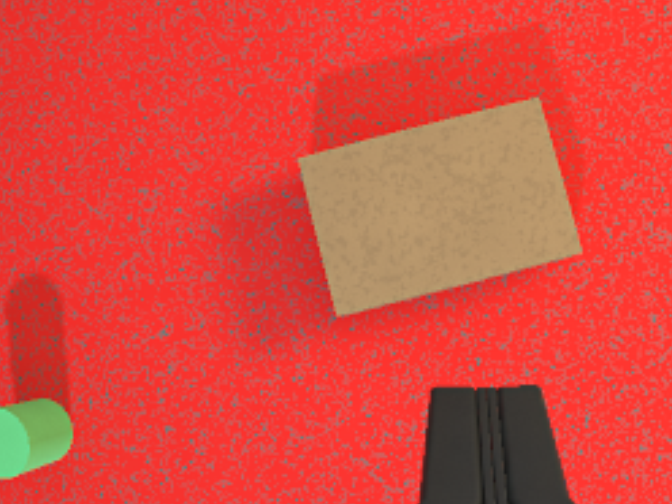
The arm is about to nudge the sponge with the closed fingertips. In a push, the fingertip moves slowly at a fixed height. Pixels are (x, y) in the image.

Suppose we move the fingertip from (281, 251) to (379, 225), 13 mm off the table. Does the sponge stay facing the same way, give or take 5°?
Yes
